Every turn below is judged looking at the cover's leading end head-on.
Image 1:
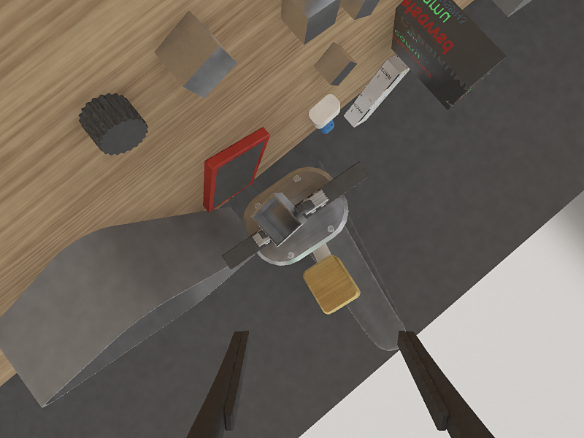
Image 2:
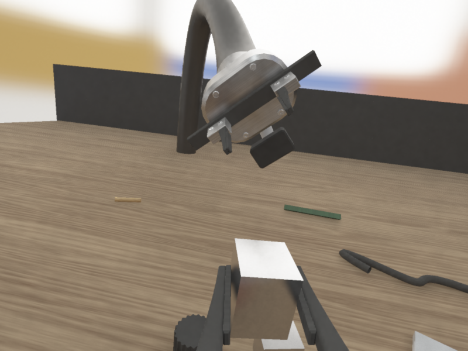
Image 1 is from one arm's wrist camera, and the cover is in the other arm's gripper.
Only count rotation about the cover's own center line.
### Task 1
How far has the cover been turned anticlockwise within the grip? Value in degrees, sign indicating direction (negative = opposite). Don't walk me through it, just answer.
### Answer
9

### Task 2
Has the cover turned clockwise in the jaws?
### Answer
No

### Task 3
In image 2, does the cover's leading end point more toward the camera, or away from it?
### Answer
Away
